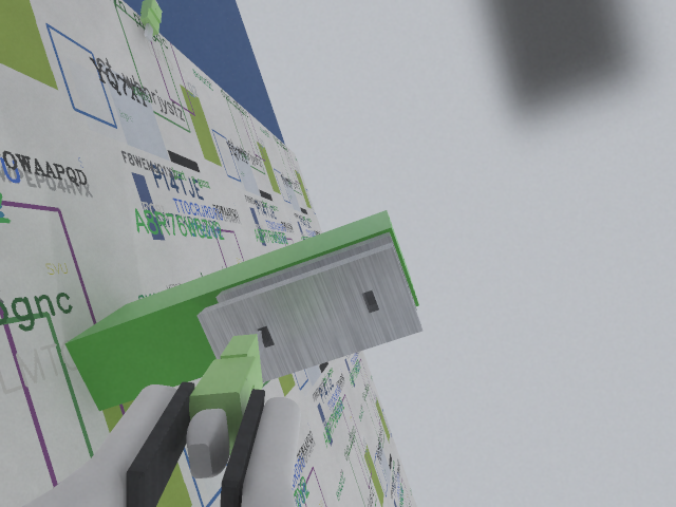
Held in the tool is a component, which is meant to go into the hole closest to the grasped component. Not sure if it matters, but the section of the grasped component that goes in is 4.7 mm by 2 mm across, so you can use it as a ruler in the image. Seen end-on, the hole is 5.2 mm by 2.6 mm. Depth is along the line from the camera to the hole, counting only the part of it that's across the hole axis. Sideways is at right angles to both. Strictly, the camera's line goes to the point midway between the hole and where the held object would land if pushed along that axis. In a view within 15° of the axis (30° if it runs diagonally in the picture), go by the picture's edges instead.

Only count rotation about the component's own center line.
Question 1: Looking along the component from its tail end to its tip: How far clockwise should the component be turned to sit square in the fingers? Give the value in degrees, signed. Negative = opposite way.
11
